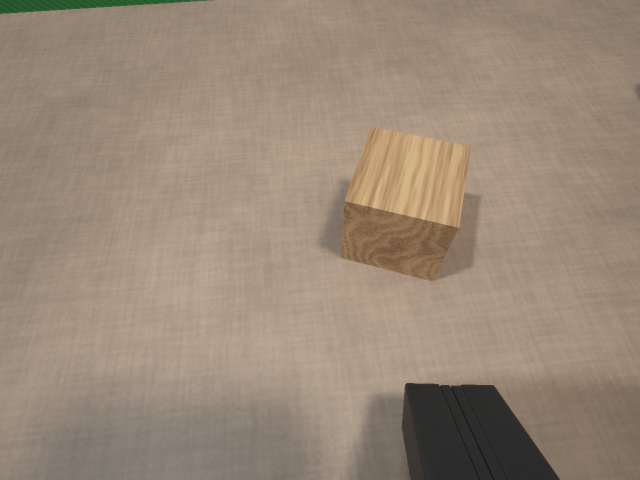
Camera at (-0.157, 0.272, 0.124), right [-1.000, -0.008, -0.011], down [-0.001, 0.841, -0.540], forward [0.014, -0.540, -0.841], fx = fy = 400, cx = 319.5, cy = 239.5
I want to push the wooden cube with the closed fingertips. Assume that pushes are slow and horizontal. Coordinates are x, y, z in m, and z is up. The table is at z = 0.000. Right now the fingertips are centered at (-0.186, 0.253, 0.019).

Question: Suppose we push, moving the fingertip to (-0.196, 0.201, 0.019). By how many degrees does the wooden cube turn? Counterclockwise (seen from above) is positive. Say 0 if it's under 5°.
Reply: 20

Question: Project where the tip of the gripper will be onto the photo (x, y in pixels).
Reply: (449, 228)

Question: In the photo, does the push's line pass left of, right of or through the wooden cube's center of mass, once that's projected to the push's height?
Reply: Right of it
